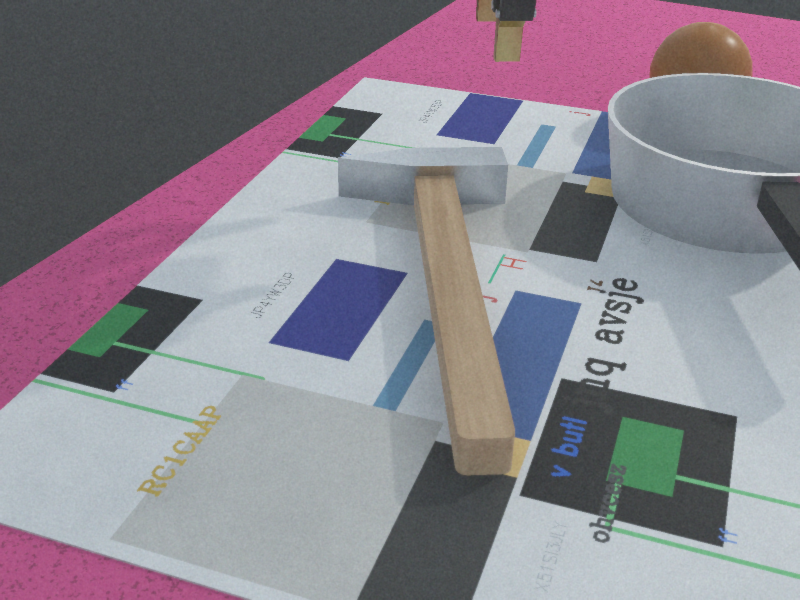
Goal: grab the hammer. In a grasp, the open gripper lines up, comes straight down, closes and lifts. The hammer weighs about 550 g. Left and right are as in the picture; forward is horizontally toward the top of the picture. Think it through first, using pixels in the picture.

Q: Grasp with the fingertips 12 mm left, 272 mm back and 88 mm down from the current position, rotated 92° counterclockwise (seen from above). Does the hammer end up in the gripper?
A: Open fingertips: (429, 470) and (585, 459)
Their height above the table: 14 mm
Way in: clear.
Between the pads: nothing. They close 3 mm to the side of it.
Answer: No.
